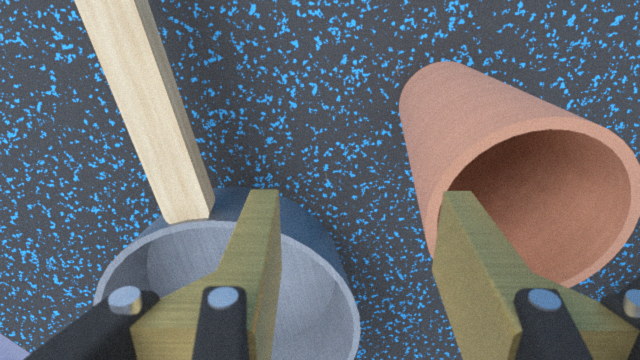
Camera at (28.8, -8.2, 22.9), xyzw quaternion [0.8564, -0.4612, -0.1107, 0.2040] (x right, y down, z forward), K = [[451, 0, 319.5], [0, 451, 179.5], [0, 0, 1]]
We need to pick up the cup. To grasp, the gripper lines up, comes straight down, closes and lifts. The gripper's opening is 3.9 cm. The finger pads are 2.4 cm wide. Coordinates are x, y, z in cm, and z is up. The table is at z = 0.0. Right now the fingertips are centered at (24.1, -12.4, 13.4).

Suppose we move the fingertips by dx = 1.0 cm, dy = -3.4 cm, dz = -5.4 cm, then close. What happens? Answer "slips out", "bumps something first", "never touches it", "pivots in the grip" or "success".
success

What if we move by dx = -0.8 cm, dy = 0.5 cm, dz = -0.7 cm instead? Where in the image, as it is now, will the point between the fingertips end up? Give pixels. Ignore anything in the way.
(324, 230)

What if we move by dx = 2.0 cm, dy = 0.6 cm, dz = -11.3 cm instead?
(355, 57)
